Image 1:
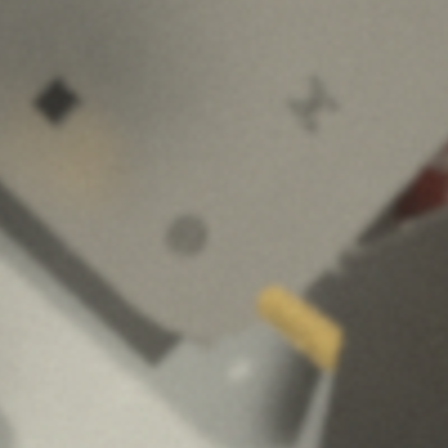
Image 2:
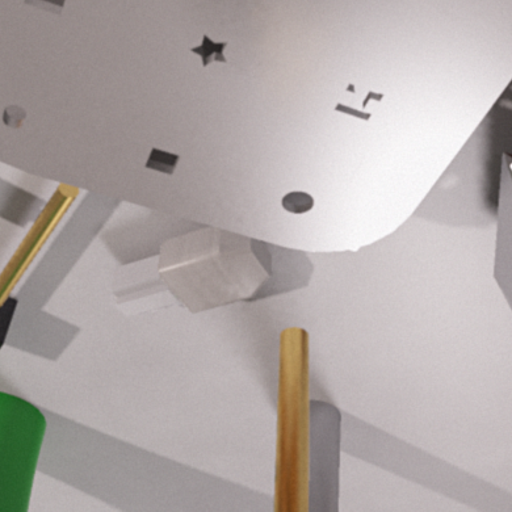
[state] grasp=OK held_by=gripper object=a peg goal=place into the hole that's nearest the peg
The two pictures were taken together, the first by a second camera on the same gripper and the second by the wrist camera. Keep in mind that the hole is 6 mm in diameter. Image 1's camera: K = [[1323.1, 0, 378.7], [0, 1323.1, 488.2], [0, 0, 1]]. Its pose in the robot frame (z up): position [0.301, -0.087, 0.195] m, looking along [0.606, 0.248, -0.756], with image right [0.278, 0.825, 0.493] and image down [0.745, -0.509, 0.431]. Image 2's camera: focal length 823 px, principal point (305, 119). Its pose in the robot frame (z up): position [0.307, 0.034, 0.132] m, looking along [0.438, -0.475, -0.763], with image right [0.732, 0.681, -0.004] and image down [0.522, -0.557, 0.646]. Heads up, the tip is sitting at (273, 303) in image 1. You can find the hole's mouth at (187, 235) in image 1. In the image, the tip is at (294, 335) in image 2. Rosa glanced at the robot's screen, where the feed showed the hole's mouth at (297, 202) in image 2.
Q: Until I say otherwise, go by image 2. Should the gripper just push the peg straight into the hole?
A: Yes. It's lined up and straight, so push it straight in.
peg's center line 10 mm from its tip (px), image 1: (310, 332)
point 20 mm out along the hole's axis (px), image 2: (296, 291)
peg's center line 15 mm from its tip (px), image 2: (292, 426)
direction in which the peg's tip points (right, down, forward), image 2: [0.01, -0.65, 0.76]
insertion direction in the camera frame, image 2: [0.00, -0.65, 0.76]
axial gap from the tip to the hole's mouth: 28.2 mm
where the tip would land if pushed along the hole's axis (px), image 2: (296, 203)
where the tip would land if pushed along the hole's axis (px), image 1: (184, 237)
